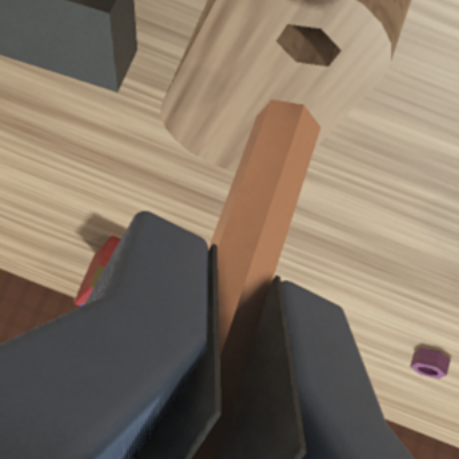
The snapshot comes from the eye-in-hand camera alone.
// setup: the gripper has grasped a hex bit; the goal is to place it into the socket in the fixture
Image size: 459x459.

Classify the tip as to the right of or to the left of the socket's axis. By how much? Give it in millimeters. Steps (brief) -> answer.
Tip at (289, 118), socket at (308, 45)
Gap along the axis ≈ 11.3 mm
Pushed straight in, it lands at (315, 48)
Its miss has a component of 7.9 px right
Scale that way ≈ 7.69 px/mm
Offset = 7.9 / 7.69 = 1.0 mm
So: right, 1.0 mm

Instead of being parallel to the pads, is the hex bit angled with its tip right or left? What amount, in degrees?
right, 1°

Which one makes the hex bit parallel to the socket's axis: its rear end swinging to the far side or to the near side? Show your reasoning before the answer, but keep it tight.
Tip at (289, 118)
30 mm back along its center line: (220, 321)
If it were straight, that would be at (209, 332)
The difference has a component of 11.8 px to the near side
At about 2.82 px/mm, that's 11.8 / 2.82 = 4.2 mm
Its rear end leans asin(4.2 / 30) = 8° that way, so its tip points to the far side
So: far side
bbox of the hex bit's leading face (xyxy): [263, 100, 315, 136]
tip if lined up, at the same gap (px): (281, 116)
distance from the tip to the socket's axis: 1.0 mm
